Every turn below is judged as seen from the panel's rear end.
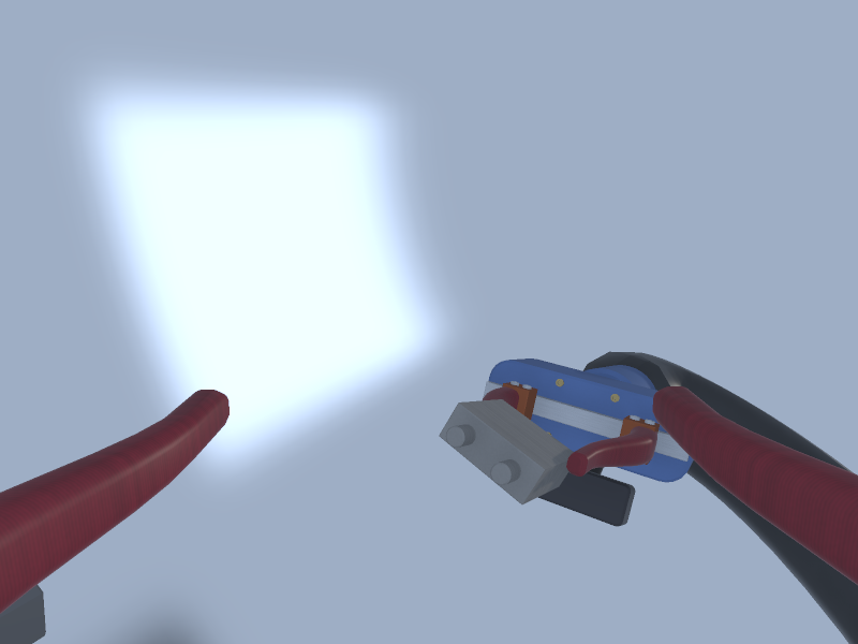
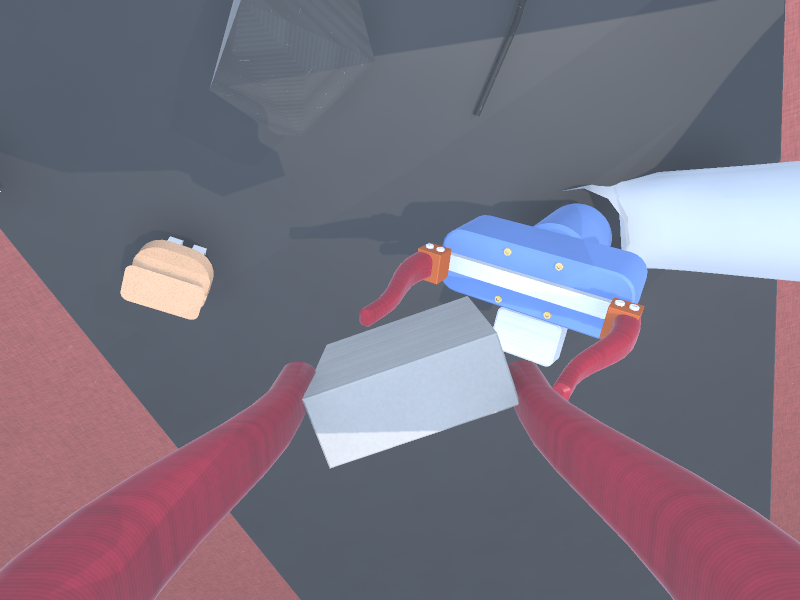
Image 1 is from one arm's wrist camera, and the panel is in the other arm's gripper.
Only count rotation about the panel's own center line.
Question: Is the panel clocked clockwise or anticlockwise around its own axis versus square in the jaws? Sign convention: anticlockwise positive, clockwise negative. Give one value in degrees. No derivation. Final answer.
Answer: 19
